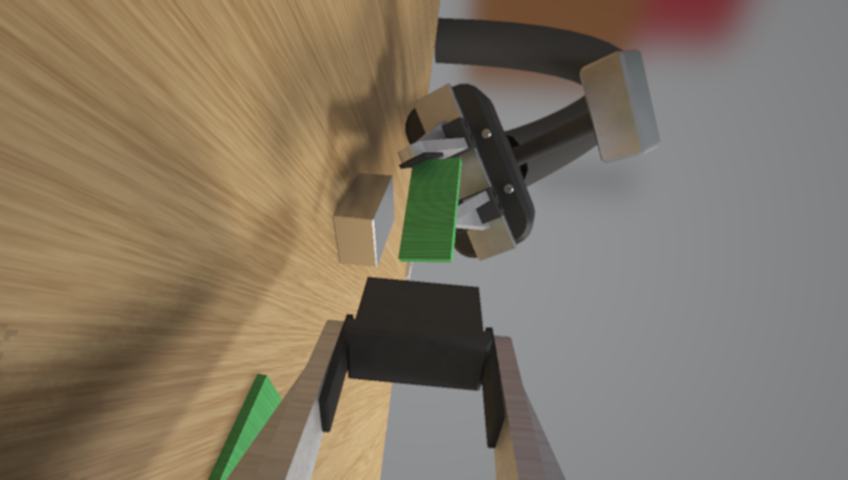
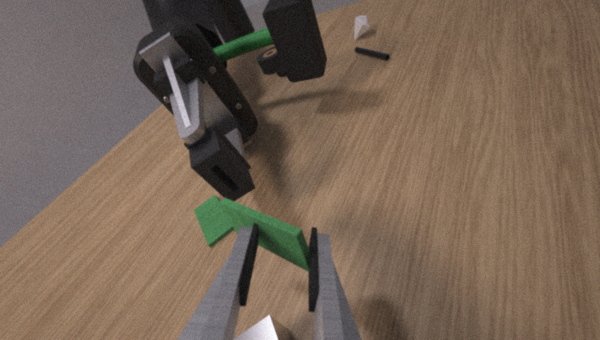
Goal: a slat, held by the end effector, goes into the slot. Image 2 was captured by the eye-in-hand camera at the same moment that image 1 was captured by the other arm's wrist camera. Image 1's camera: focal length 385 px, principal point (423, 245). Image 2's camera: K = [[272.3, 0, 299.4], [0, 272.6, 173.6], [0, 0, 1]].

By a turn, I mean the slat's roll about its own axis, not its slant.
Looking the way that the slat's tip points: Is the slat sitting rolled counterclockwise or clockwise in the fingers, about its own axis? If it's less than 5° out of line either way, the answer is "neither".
counterclockwise
